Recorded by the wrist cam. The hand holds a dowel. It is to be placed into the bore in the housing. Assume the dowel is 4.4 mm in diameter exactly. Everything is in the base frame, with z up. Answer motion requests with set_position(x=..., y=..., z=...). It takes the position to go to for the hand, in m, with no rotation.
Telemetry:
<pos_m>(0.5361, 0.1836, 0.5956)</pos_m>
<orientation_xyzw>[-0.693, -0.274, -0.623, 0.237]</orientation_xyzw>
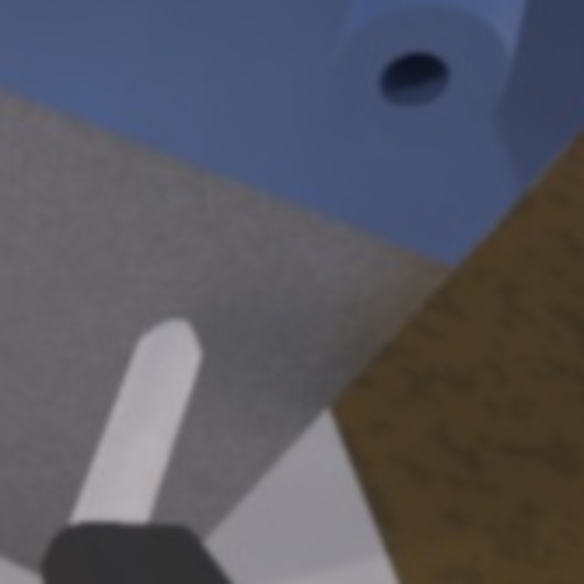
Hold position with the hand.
set_position(x=0.5361, y=0.1836, z=0.5956)
